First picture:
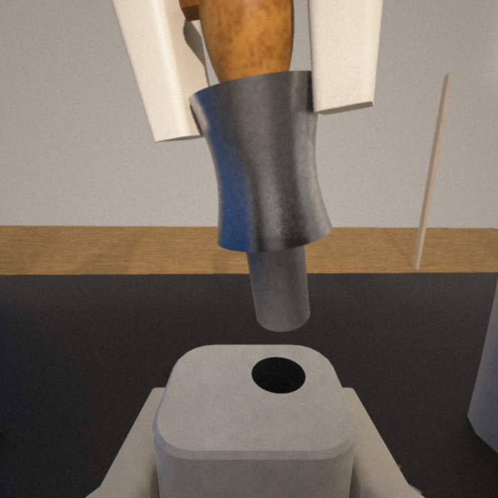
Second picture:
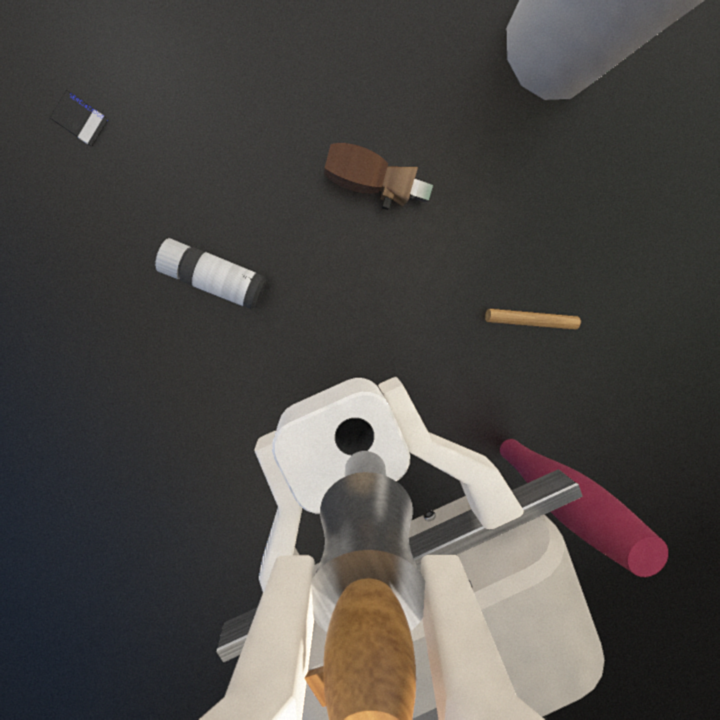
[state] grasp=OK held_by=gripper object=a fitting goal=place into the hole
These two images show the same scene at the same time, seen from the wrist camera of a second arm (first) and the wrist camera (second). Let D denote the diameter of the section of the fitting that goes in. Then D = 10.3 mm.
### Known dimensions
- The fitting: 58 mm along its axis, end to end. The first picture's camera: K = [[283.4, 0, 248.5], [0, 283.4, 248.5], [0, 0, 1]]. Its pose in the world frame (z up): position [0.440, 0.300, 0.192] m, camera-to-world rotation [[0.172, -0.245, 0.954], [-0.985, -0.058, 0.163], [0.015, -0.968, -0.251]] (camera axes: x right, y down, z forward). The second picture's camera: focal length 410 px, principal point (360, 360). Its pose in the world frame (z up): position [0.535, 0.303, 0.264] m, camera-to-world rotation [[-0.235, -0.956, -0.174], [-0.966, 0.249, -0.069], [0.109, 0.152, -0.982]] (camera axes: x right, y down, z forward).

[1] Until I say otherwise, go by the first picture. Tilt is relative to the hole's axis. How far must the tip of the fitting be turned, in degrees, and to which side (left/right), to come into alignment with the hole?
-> 8 degrees, left
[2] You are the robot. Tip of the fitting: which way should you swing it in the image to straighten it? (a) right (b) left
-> b
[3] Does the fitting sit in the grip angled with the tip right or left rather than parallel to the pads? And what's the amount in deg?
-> 0 deg
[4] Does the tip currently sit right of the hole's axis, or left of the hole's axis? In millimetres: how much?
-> 0.6 mm right
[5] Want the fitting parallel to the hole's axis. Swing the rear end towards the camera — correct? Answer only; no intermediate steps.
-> No
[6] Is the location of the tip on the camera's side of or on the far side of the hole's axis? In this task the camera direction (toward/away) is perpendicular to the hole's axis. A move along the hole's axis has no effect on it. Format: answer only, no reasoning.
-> Camera's side
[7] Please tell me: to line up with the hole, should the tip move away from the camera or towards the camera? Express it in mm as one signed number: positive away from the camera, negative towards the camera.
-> 3.1
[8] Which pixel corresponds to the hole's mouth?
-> (278, 373)
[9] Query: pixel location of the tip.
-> (283, 316)
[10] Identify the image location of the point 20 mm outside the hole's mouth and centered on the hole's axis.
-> (280, 288)
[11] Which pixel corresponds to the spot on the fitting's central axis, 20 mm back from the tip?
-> (270, 216)
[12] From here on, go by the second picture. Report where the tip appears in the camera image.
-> (365, 467)
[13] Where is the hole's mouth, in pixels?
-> (354, 436)
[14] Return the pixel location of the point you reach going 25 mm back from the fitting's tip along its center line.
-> (366, 537)
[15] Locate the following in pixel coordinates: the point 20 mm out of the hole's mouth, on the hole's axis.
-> (361, 465)
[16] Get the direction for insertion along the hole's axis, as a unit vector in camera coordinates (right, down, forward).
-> [-0.10, -0.16, 0.98]
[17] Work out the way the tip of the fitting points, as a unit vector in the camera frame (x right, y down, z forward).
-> [0.00, -0.30, 0.95]
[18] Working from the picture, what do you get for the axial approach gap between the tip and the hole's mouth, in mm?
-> 15.5
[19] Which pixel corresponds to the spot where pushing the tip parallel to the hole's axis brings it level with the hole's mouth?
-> (359, 445)
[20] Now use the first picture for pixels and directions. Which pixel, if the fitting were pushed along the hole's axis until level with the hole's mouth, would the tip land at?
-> (280, 383)
